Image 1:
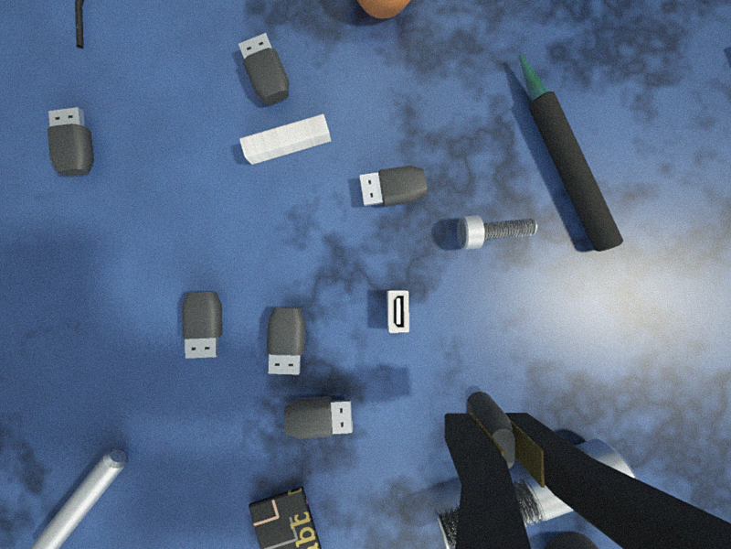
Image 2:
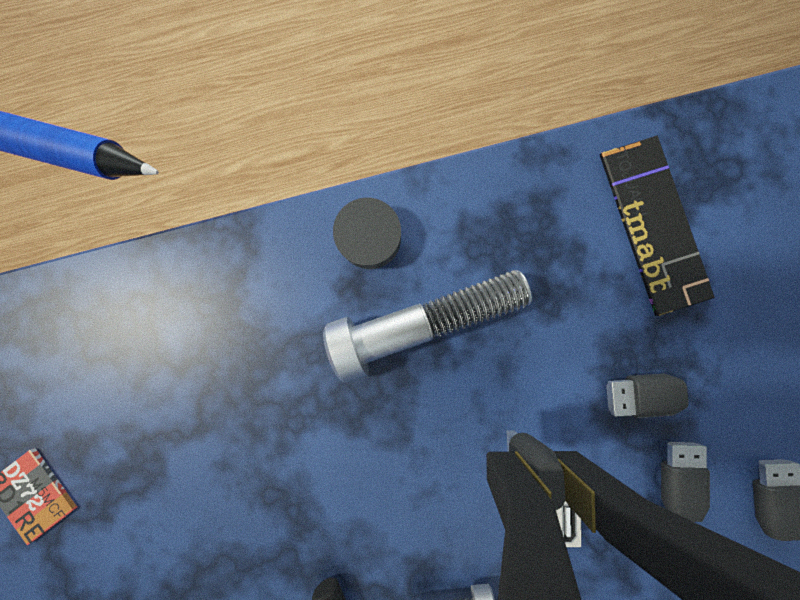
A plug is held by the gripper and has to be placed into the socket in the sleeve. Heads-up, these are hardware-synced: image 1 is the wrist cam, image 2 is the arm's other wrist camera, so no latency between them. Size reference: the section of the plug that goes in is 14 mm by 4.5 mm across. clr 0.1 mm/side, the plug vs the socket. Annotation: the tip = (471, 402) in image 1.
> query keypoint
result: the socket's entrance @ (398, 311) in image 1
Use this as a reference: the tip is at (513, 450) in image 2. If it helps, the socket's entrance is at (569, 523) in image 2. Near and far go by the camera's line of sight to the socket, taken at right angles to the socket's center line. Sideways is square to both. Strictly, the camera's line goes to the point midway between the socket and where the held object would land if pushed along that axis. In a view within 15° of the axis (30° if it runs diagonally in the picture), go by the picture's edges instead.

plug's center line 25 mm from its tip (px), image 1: (496, 439)
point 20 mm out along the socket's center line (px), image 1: (404, 315)
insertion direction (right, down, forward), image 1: [0.00, 0.04, 1.00]
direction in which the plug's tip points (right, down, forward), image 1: [0.02, -0.05, 1.00]
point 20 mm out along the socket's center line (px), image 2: (598, 560)
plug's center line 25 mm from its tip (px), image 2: (544, 478)
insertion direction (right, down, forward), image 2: [0.00, 0.04, 1.00]
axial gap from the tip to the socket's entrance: 14.8 mm
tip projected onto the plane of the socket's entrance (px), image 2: (501, 435)
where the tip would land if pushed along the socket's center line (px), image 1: (459, 390)

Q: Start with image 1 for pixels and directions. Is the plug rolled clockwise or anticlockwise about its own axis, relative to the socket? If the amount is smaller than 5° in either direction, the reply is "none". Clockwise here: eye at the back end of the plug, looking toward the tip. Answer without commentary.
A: none

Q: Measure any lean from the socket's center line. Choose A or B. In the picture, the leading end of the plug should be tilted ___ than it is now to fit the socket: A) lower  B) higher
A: A

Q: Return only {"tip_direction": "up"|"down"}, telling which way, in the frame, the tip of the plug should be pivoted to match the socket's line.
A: {"tip_direction": "down"}

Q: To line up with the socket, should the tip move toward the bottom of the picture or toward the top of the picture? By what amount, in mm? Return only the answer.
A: up, 34.5 mm

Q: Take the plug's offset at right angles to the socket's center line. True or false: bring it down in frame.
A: False

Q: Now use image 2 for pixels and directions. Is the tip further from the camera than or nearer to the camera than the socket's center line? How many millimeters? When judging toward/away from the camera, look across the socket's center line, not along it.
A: nearer, 43.6 mm

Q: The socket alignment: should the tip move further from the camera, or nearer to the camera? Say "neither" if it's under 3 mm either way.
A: further
